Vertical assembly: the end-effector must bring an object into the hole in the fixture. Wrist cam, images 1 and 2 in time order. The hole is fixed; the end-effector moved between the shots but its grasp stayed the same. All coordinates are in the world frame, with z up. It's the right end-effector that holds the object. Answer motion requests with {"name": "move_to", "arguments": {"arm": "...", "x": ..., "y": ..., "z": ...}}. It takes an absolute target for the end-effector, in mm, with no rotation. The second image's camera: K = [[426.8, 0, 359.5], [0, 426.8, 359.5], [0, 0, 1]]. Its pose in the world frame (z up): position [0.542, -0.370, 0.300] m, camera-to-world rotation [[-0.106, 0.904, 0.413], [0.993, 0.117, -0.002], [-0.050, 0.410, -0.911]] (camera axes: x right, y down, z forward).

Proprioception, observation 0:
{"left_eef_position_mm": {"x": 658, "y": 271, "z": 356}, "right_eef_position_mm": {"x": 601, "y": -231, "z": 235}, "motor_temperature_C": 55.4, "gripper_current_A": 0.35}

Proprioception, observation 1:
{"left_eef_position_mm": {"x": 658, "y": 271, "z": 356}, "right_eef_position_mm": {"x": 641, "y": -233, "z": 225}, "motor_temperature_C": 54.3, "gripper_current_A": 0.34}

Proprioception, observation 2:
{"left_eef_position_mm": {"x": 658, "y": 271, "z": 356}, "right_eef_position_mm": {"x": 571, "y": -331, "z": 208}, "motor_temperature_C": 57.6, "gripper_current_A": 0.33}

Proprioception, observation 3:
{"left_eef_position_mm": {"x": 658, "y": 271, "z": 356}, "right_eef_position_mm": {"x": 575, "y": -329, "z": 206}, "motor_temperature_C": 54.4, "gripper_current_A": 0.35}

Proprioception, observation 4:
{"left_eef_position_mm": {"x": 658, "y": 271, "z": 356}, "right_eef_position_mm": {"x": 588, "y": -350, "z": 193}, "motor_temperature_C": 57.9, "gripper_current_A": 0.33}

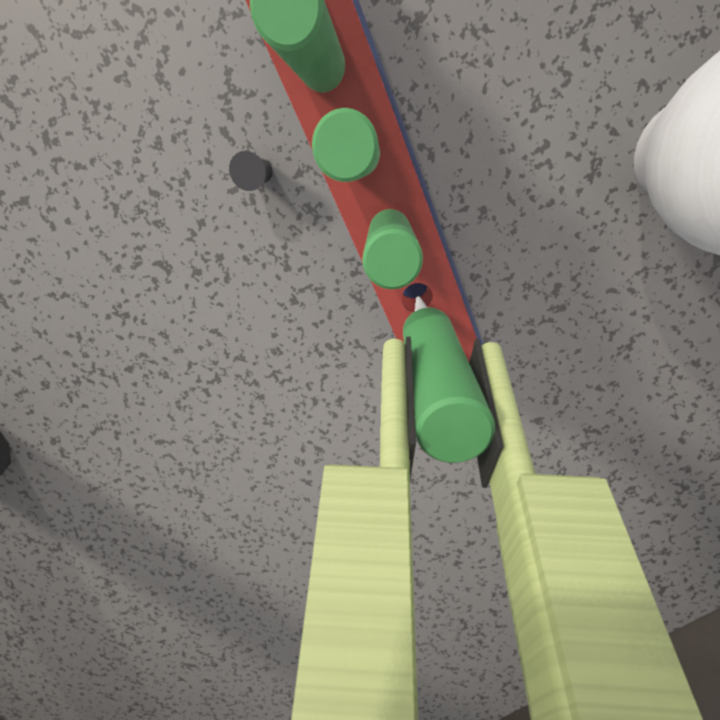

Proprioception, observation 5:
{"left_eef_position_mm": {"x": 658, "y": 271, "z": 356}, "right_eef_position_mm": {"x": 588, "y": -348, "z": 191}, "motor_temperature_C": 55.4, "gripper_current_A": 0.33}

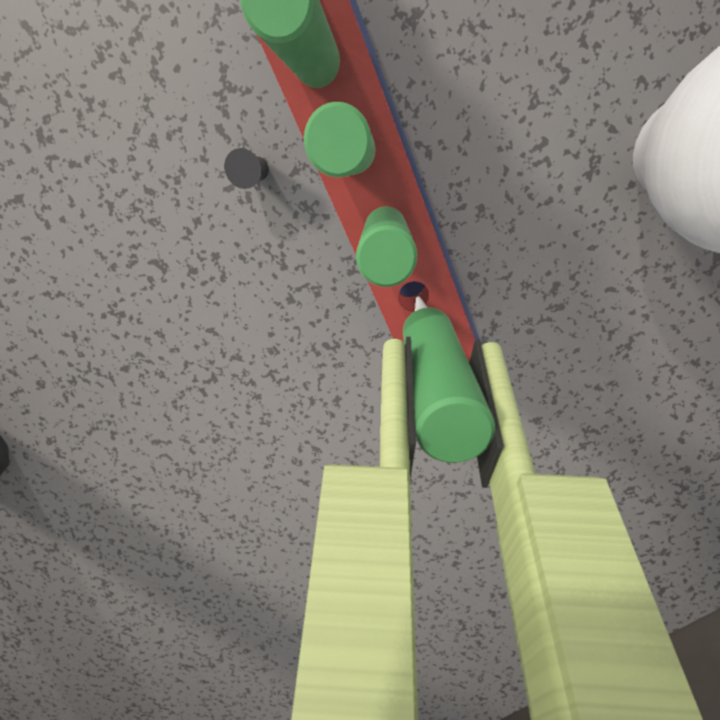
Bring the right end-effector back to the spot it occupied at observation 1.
{"name": "move_to", "arguments": {"arm": "right", "x": 641, "y": -233, "z": 225}}
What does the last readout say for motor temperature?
55.4 C
